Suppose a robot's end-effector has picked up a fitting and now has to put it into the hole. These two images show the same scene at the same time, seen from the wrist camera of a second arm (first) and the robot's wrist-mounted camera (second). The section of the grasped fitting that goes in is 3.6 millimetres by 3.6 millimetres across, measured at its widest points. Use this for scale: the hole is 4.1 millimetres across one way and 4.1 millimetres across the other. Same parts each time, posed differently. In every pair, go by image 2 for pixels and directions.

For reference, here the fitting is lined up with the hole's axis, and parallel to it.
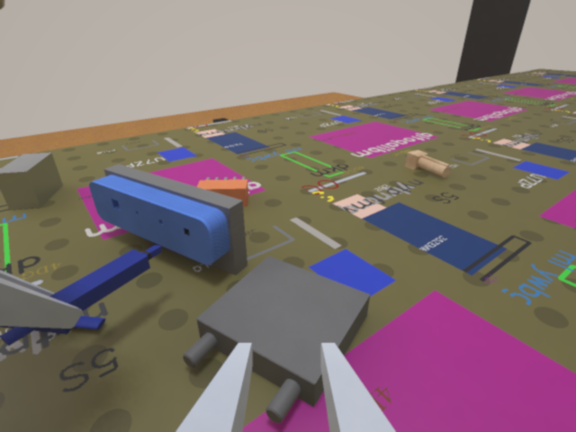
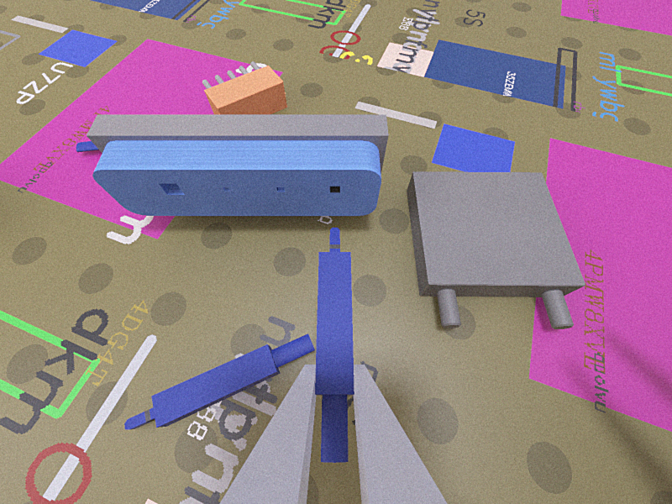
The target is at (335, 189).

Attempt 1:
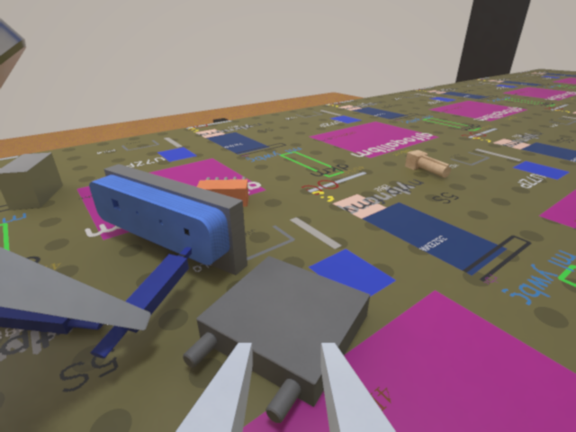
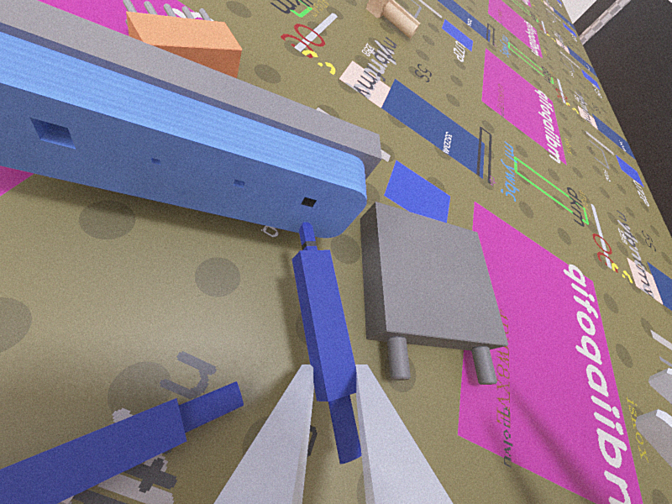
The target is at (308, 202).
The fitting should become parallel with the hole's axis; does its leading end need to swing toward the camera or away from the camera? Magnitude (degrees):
Away, 9 deg
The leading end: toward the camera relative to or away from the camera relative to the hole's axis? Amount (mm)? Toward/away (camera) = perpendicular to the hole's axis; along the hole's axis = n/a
Away, 10.0 mm
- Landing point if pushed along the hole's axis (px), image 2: (304, 220)
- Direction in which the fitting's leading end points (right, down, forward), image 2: [-0.21, -0.93, 0.31]

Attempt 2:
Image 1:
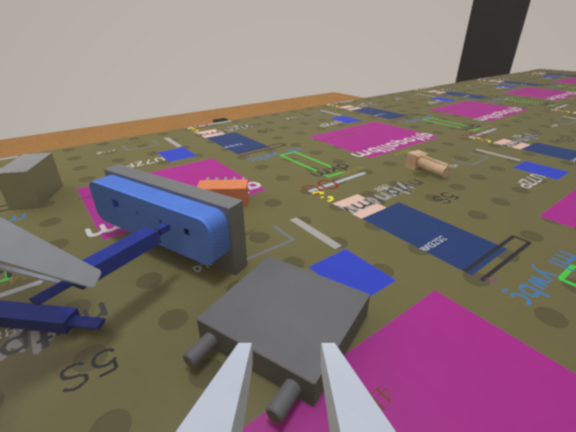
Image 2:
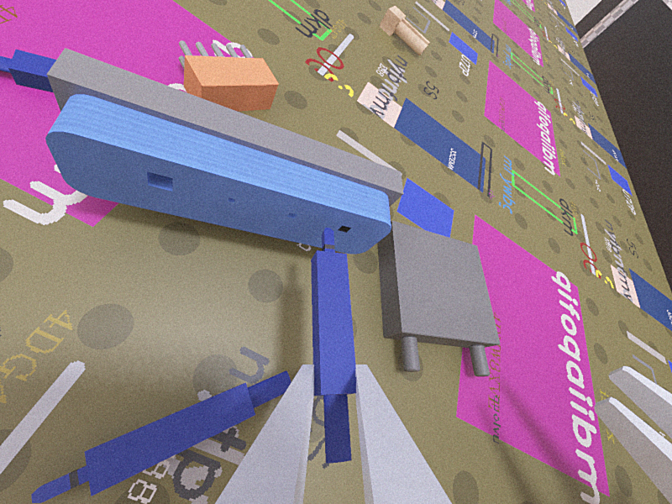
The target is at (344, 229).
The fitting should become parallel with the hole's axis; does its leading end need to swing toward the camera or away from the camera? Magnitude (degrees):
0 deg
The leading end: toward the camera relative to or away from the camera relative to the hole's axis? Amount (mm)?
Toward, 6.7 mm
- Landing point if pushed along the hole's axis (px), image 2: (327, 219)
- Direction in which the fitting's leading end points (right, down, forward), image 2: [-0.06, -0.89, 0.46]

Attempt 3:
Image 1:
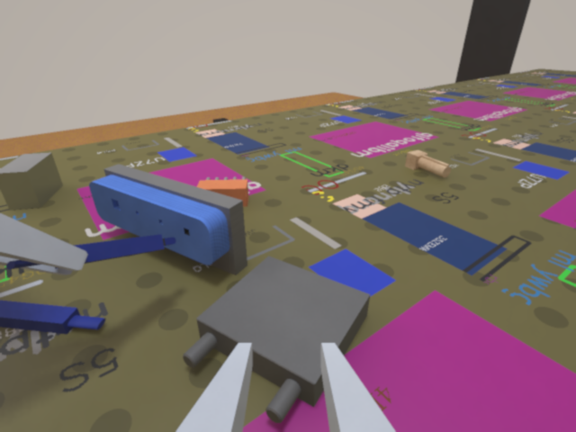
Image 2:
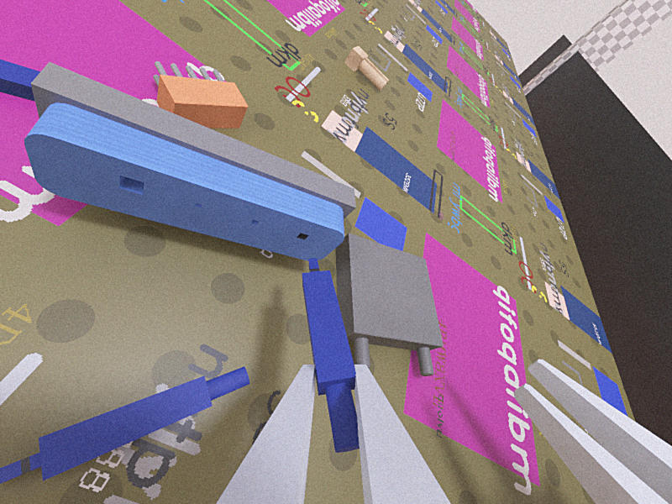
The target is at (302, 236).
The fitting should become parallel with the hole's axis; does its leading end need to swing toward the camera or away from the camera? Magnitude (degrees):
Toward, 20 deg
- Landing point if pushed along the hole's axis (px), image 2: (312, 236)
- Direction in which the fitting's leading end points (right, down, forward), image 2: [-0.19, -0.63, 0.76]

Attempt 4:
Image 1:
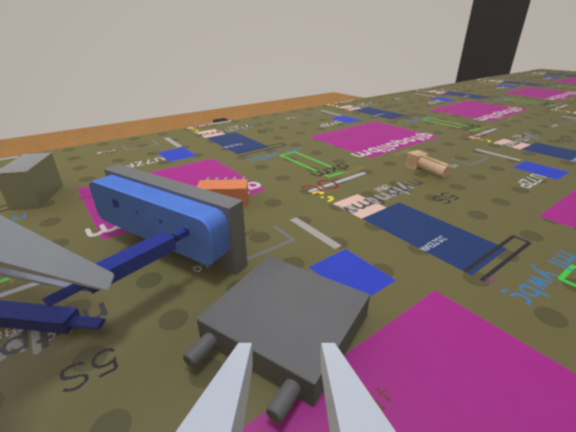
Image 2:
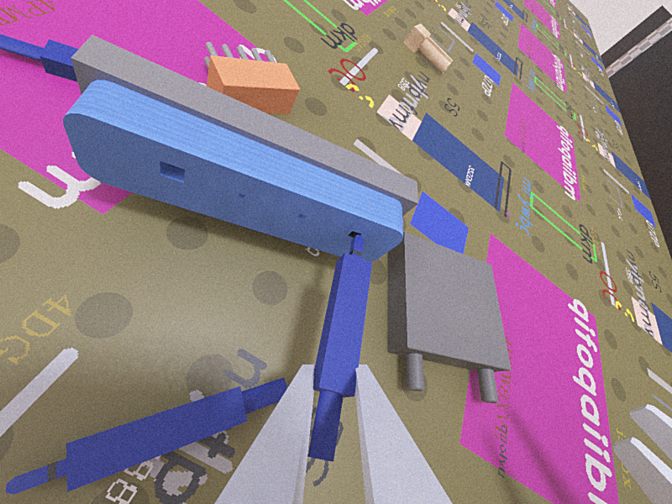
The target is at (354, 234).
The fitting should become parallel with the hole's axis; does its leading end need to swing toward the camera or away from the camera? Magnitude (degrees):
Toward, 3 deg
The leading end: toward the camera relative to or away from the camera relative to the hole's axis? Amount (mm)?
Toward, 0.2 mm
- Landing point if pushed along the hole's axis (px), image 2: (358, 234)
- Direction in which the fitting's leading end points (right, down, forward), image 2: [0.17, -0.83, 0.53]

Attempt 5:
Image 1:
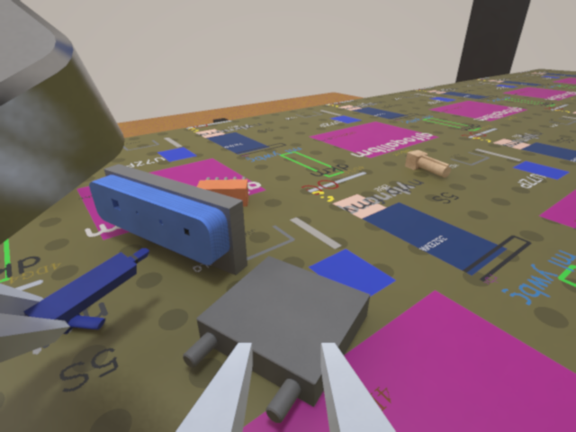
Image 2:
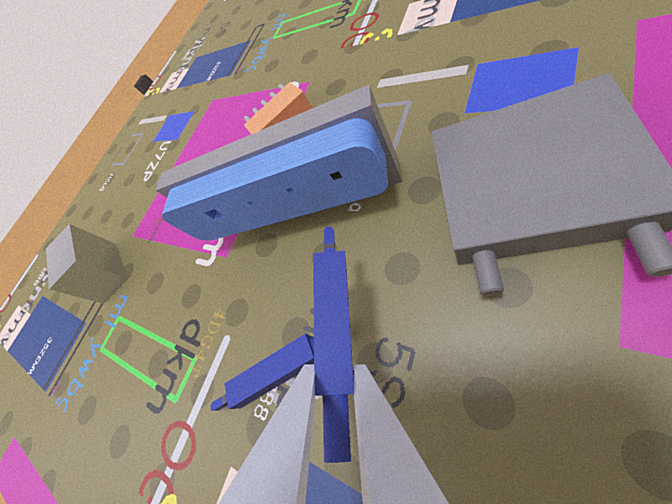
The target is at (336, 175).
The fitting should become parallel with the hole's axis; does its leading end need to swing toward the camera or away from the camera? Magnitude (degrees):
Away, 1 deg
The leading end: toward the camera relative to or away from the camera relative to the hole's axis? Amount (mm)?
Away, 0.9 mm
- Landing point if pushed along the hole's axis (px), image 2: (329, 177)
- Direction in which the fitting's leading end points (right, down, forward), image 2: [-0.04, -0.90, 0.44]
